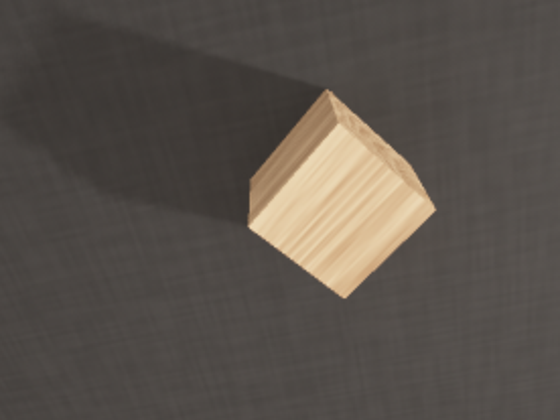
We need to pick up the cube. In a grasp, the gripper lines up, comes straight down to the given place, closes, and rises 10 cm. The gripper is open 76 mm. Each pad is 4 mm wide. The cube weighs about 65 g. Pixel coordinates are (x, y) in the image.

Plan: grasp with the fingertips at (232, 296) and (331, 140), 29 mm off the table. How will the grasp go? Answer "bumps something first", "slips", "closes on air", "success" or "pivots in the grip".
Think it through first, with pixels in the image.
Way in: a finger hits the cube at (329, 151).
Answer: bumps something first
